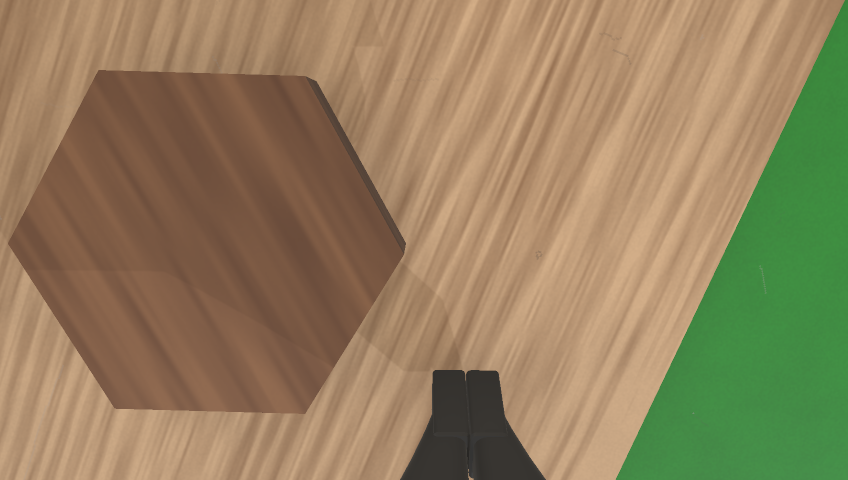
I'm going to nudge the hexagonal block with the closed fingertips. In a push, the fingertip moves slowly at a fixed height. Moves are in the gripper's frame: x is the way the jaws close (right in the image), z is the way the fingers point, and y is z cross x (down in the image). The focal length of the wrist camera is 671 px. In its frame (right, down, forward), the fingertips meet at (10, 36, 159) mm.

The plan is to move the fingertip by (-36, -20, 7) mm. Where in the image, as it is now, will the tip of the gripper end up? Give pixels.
(312, 303)

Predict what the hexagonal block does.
It slides along with almost no turn.

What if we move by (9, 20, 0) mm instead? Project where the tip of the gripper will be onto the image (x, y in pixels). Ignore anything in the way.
(496, 452)
